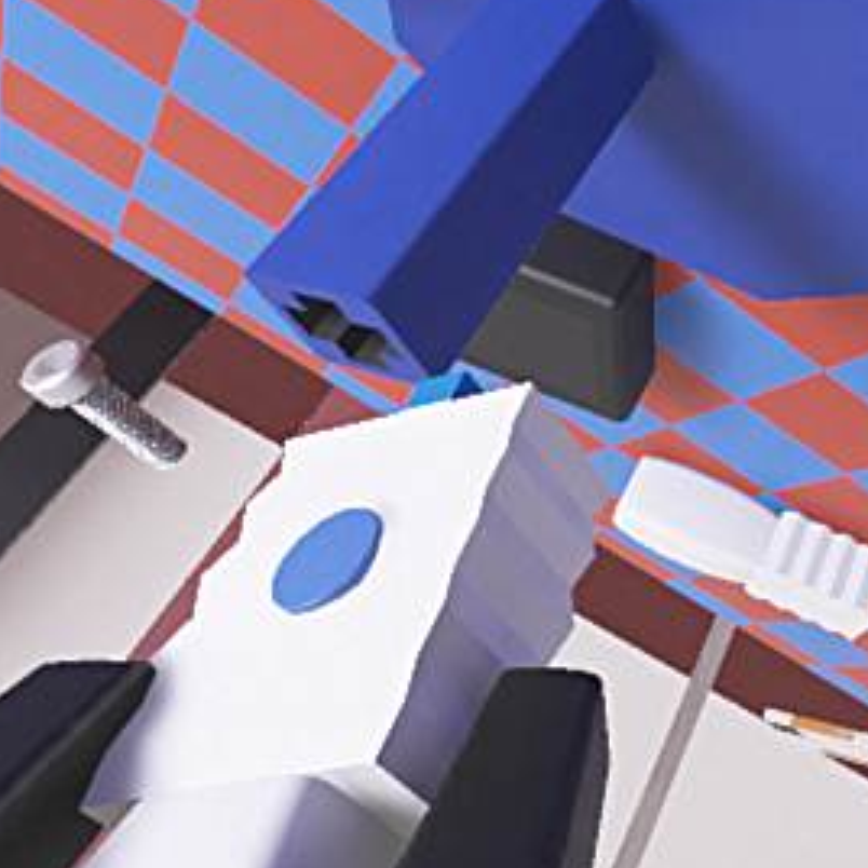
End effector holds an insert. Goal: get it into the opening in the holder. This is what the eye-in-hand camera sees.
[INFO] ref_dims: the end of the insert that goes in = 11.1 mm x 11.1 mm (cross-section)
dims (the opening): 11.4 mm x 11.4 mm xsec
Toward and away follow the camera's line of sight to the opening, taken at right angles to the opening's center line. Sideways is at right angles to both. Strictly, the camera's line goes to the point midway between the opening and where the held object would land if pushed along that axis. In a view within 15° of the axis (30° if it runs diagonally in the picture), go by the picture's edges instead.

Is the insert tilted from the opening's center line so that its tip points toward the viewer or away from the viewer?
away
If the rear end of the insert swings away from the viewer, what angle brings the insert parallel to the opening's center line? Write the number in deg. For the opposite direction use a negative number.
20
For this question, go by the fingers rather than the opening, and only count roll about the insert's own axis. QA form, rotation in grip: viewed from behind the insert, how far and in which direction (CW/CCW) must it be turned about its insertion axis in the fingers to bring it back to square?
18° CW
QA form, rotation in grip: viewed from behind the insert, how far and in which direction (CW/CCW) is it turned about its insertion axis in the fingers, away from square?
18° CCW
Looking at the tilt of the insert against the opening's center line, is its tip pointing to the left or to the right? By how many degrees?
6° left
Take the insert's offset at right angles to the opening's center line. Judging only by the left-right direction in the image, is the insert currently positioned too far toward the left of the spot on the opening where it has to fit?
No
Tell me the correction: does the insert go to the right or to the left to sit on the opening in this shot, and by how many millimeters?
To the left, 13.8 millimeters
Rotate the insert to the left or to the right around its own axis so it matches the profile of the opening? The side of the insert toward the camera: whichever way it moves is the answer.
right
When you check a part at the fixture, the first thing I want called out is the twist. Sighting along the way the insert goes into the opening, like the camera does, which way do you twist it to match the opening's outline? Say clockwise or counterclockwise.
clockwise
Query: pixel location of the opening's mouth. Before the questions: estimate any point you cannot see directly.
[342, 332]
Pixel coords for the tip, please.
[476, 414]
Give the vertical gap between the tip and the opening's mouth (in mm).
2.2
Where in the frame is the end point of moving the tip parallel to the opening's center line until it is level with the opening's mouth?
[489, 393]
